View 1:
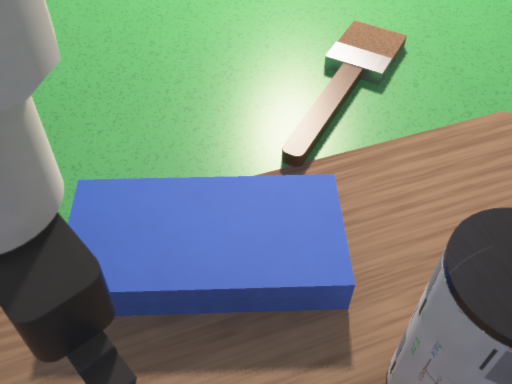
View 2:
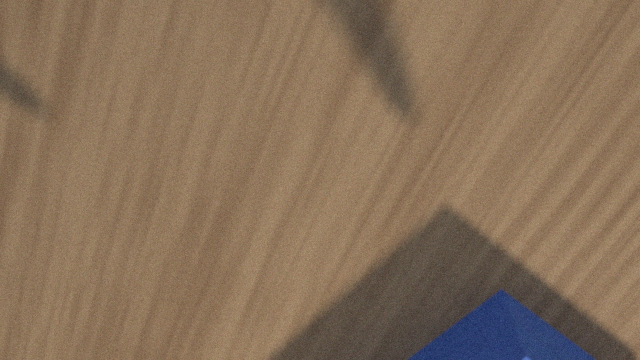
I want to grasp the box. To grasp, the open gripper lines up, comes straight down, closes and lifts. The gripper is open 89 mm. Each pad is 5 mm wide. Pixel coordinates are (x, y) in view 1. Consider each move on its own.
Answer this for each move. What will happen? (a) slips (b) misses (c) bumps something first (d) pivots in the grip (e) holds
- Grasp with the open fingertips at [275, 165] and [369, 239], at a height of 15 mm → a
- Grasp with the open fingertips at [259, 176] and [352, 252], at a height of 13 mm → a
